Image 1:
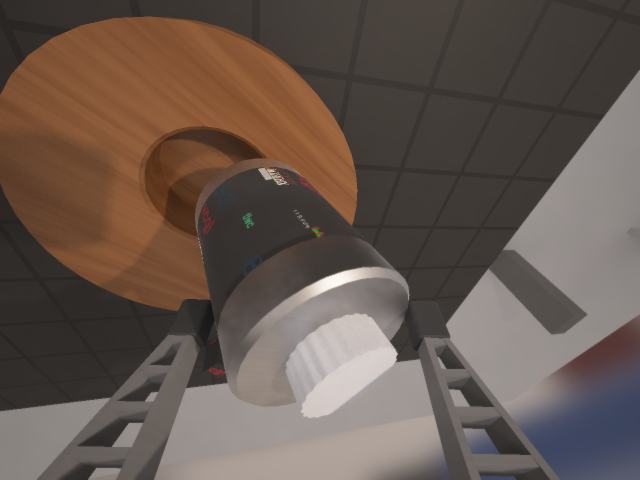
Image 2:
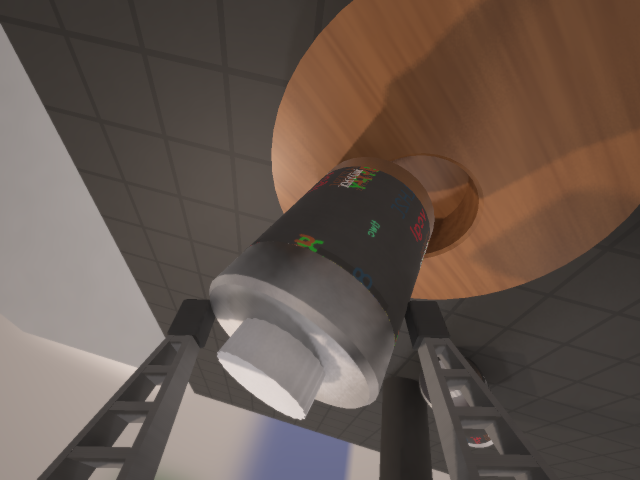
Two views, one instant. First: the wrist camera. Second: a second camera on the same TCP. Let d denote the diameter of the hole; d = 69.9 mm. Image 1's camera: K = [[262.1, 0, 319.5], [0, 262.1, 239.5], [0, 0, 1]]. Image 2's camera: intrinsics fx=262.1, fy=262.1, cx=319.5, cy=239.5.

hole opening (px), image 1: [214, 194]
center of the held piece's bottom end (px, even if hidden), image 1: [258, 214]
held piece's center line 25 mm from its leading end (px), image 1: [272, 239]
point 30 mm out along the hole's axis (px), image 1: [207, 225]
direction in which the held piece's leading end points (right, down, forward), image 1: [-0.44, -0.56, 0.70]
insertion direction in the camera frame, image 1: [-0.19, -0.63, 0.76]
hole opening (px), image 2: [411, 214]
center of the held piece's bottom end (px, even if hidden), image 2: [372, 212]
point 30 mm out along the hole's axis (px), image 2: [414, 247]
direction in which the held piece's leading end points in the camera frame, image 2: [0.47, -0.59, 0.66]
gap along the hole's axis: 14 mm
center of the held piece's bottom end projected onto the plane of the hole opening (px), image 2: [373, 199]
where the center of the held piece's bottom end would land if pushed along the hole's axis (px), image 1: [258, 201]

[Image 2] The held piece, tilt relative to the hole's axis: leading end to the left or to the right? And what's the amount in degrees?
15° right

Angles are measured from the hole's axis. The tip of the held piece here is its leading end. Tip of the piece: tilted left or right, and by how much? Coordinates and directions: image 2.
Right by 15°

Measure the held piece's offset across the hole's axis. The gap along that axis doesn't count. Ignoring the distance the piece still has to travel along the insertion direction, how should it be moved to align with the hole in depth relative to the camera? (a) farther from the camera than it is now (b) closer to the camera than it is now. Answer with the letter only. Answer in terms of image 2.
a

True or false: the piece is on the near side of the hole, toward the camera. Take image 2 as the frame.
True
